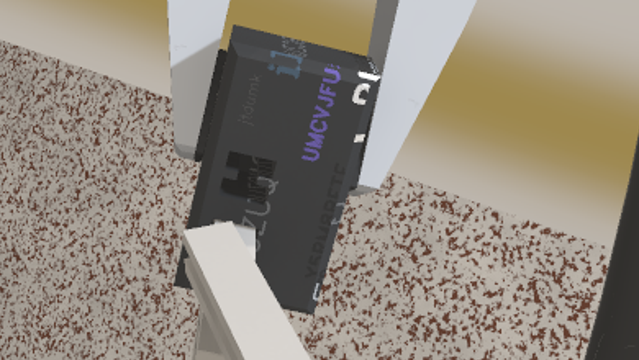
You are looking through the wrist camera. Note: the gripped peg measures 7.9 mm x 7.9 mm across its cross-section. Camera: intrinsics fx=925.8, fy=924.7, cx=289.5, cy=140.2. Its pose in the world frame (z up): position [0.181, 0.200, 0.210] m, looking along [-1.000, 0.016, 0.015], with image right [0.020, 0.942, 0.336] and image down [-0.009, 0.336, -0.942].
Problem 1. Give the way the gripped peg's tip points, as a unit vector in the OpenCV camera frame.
[-0.35, -0.45, 0.82]
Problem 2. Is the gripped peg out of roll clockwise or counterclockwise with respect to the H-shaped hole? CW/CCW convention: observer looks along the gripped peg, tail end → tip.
counterclockwise
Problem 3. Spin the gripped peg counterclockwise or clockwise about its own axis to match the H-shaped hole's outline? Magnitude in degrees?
clockwise, 16°
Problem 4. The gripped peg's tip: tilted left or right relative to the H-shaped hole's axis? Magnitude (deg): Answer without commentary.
left, 20°
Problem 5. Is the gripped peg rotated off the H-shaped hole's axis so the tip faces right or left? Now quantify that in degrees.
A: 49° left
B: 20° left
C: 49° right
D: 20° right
B
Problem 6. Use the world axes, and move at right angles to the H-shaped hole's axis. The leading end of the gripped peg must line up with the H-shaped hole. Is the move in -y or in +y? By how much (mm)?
+y, 4.9 mm
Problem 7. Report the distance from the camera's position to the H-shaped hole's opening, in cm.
17.2 cm
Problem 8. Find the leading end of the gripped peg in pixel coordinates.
[208, 245]
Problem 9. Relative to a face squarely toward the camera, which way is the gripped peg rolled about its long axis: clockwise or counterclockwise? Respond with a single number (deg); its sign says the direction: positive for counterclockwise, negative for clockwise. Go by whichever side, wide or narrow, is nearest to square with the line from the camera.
-20
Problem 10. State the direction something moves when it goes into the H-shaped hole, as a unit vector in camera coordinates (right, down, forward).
[-0.02, -0.30, 0.95]
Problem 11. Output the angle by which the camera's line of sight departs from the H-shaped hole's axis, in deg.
20°
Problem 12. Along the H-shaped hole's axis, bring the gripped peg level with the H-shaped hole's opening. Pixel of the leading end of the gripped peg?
[216, 186]
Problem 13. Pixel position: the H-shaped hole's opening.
[247, 178]
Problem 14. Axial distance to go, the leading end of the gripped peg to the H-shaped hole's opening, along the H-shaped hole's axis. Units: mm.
27.1 mm
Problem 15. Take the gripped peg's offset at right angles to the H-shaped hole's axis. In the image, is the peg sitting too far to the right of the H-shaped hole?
No
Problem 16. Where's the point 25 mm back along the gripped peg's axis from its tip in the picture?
[259, 346]
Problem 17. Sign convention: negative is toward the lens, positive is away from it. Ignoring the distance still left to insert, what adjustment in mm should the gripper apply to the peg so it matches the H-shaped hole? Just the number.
-2.1
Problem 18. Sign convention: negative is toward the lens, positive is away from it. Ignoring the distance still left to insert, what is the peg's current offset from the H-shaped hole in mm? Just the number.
2.1
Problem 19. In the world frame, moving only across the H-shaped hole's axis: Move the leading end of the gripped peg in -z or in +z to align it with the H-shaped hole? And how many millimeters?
+z, 3.3 mm
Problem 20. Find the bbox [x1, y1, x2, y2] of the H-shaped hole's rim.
[219, 151, 275, 205]
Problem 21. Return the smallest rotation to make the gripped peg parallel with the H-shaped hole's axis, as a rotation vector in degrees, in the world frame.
[-6, -4, -21]
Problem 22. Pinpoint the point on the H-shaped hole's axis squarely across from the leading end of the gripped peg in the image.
[244, 236]
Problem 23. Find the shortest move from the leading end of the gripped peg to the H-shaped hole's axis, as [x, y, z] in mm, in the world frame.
[0.4, 4.9, 3.3]
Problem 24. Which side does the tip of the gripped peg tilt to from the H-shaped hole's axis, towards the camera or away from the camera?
towards
